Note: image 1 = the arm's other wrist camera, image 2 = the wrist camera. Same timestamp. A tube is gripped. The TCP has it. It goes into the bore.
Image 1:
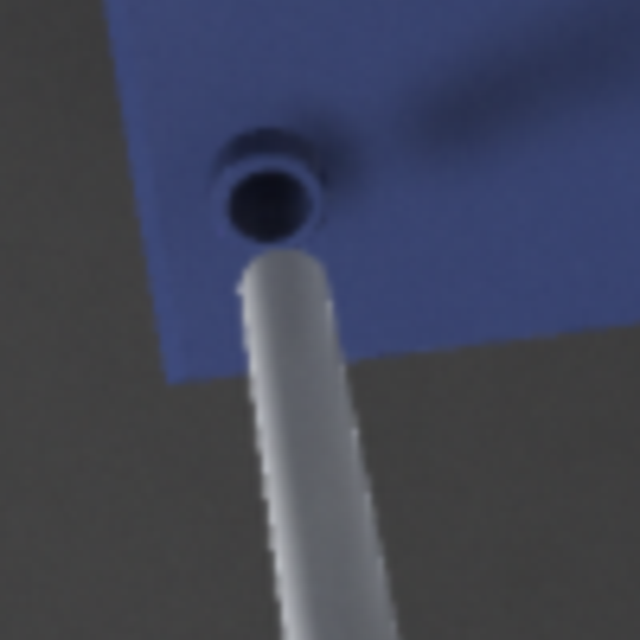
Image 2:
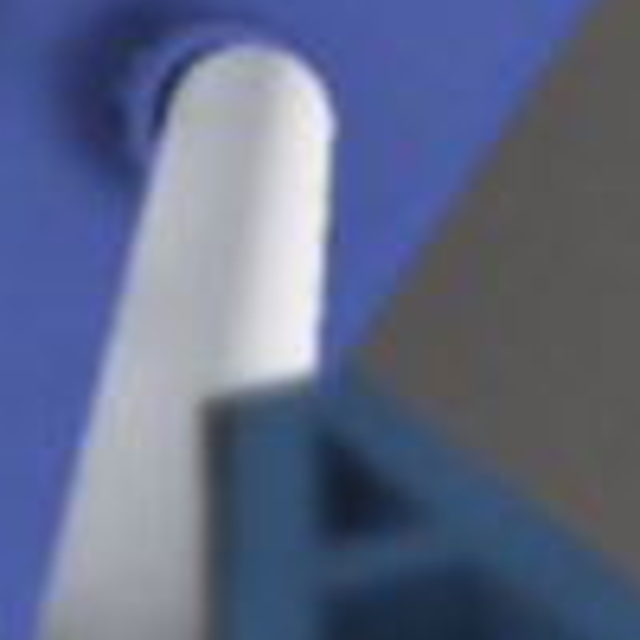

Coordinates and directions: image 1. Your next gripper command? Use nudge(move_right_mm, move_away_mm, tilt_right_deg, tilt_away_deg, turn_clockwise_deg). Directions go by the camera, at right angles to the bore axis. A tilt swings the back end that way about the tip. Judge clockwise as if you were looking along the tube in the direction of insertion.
nudge(-0.5, -0.3, -1, 10, 0)
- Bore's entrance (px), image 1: [269, 206]
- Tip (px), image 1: [284, 288]
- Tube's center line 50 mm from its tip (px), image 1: [334, 594]
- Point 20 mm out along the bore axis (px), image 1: [284, 339]
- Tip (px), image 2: [248, 124]
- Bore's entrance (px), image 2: [230, 121]
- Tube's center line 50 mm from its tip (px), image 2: [205, 396]
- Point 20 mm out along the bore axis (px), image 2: [268, 147]
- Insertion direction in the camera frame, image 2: [-0.07, -0.09, 0.99]
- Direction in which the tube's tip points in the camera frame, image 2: [0.04, -0.22, 0.97]
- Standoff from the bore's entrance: 12 mm
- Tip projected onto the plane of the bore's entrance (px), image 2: [226, 110]
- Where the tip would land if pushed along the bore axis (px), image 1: [275, 209]
